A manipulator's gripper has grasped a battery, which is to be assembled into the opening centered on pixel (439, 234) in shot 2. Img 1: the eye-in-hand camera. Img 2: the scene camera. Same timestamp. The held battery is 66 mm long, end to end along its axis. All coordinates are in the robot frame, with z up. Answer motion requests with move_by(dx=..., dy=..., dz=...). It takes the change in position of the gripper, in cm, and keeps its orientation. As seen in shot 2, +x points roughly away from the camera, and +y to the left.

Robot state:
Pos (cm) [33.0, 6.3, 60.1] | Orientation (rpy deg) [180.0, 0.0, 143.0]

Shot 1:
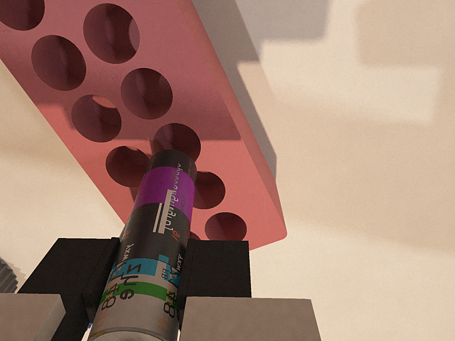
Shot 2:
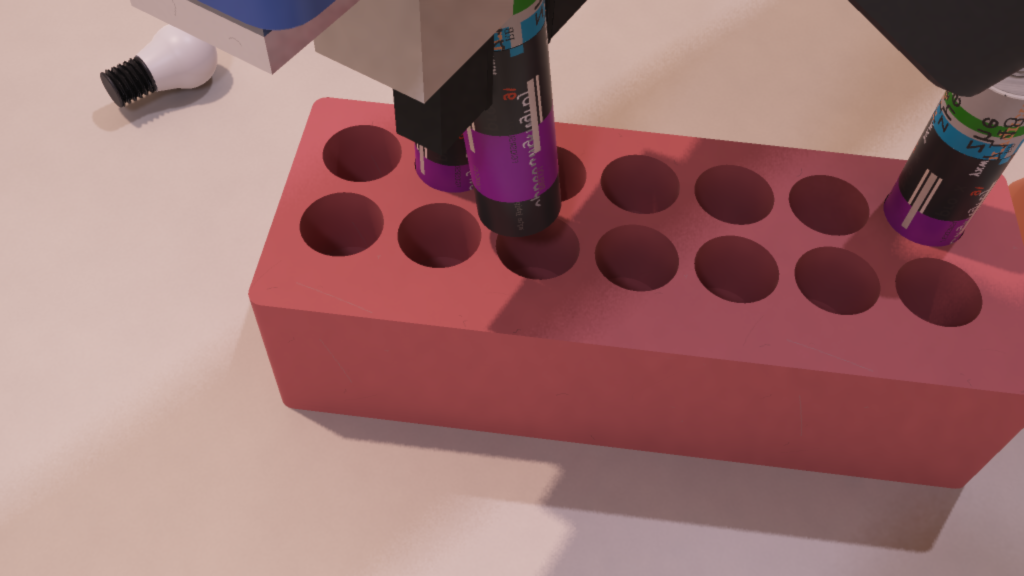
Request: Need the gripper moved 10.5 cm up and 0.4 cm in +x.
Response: move_by(dx=0.4, dy=0.0, dz=10.5)
